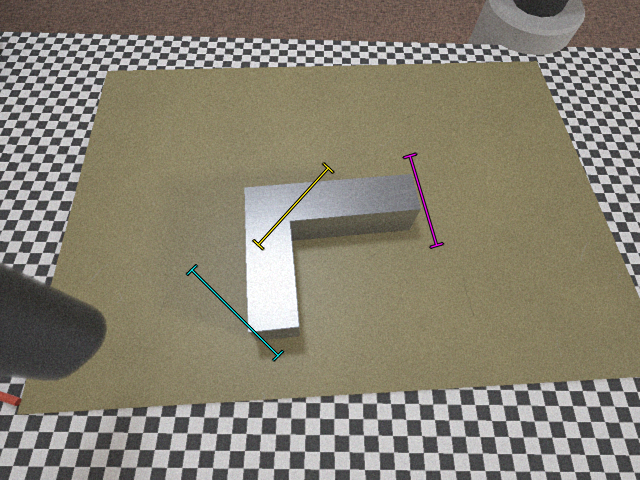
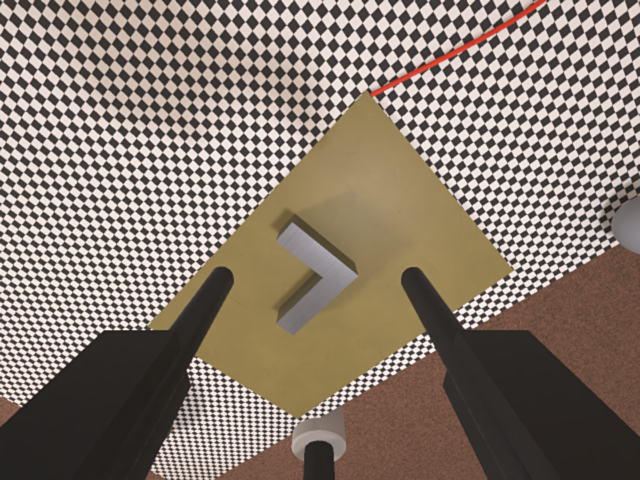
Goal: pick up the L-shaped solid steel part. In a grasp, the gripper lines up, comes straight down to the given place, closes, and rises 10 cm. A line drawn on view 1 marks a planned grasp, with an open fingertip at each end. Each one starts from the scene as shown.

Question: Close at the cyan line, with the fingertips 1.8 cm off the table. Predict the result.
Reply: It slips out as the fingers close.

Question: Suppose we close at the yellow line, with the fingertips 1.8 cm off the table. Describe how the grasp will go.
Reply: A finger hits the L-shaped solid steel part on the way in.

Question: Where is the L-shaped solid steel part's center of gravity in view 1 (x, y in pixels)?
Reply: (310, 234)
